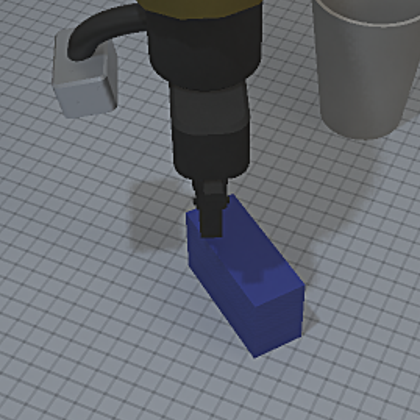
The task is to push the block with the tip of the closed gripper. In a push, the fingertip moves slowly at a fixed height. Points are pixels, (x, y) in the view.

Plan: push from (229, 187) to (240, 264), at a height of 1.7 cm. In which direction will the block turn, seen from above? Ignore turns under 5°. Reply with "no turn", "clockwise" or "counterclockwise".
no turn
